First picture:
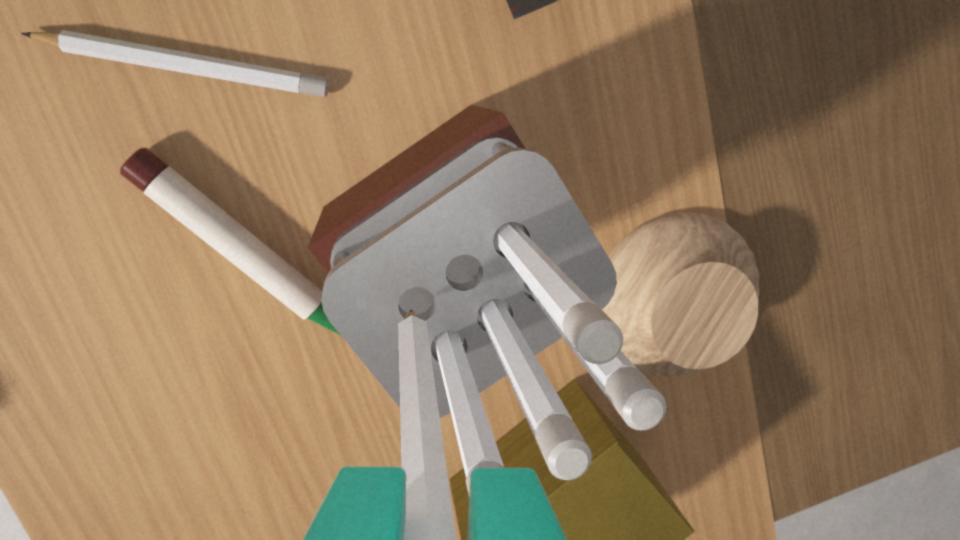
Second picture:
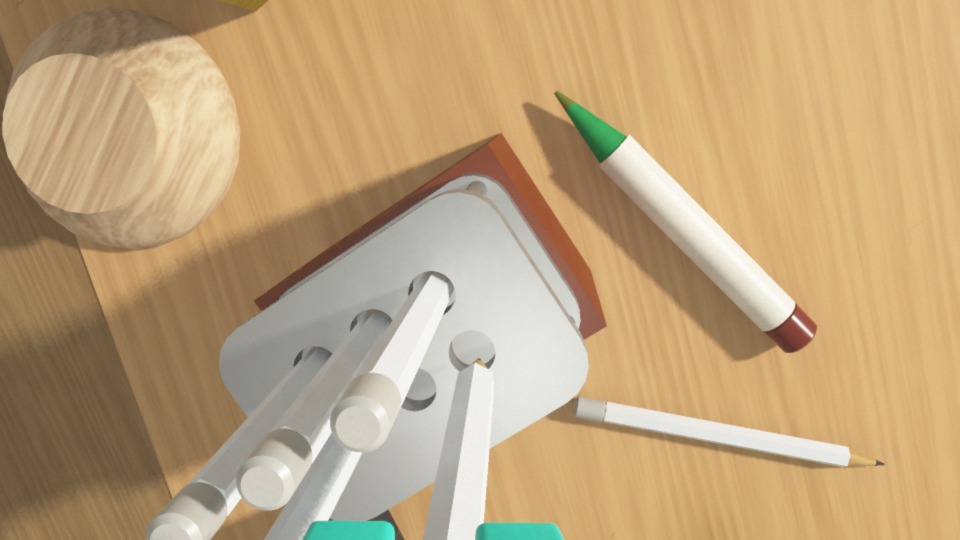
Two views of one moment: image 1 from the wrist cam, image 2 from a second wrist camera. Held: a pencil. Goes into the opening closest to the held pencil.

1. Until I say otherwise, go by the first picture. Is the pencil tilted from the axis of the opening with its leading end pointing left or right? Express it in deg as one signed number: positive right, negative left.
1.6
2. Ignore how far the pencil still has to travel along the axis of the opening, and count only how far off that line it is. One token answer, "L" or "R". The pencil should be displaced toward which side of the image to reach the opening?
R
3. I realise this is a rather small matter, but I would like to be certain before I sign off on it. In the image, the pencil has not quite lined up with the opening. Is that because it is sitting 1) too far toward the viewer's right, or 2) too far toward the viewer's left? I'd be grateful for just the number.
2
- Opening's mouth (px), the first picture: [417, 305]
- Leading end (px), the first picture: [411, 311]
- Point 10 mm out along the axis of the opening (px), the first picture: [419, 317]
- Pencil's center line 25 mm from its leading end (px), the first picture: [414, 348]
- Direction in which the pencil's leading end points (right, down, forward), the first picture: [-0.13, -0.27, 0.95]
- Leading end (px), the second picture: [479, 359]
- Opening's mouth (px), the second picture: [471, 352]
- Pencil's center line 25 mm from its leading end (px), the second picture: [472, 402]
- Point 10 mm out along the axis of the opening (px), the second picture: [467, 367]
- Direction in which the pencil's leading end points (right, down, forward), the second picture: [0.03, -0.20, 0.98]
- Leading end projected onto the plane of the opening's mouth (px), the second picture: [480, 353]
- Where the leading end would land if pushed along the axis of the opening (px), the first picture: [410, 305]
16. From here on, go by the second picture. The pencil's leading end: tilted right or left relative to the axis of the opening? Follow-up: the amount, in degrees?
1.6° left
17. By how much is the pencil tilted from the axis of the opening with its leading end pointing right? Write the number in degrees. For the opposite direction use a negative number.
-1.6
